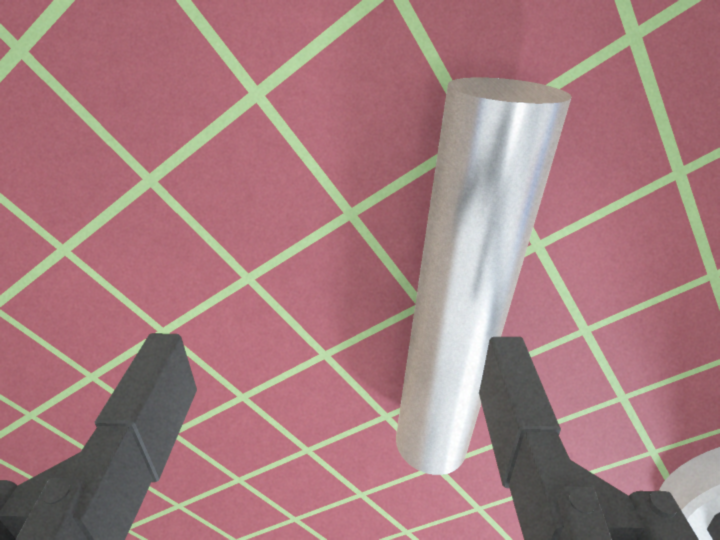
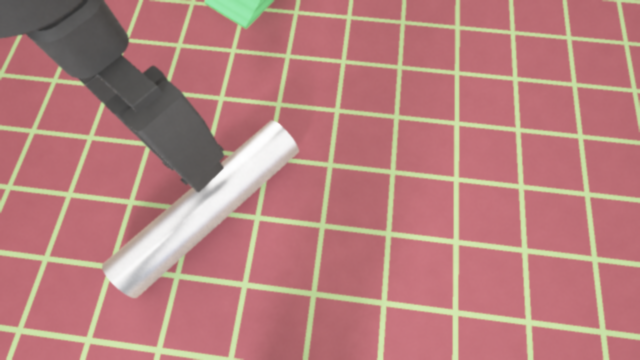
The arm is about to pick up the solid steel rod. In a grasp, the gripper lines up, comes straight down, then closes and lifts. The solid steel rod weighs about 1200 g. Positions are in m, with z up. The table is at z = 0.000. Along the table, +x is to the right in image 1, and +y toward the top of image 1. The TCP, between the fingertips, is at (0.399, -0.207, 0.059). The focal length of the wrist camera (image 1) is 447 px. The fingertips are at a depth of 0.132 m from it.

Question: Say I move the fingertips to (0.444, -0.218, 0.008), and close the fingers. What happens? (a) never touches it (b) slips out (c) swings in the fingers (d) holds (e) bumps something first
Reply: d

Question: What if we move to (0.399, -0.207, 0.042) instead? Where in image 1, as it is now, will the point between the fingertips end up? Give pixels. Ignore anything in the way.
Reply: (339, 327)

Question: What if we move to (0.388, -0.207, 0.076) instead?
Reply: (287, 410)

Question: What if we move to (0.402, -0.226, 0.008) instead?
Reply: (351, 309)

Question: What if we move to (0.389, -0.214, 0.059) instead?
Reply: (301, 381)

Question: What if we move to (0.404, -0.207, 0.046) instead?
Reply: (353, 335)

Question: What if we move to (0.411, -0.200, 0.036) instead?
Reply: (375, 301)

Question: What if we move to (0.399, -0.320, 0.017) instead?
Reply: (347, 464)
